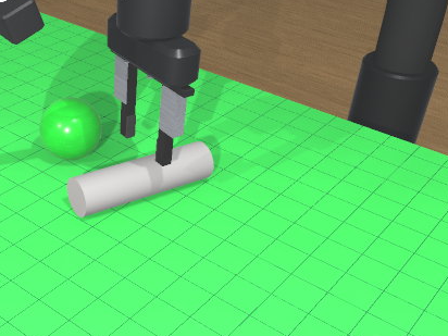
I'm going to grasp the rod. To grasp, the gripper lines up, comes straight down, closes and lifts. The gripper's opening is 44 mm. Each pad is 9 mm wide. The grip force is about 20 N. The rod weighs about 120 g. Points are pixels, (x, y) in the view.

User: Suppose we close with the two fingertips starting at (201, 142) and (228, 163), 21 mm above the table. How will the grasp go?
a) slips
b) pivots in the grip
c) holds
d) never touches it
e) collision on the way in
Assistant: d
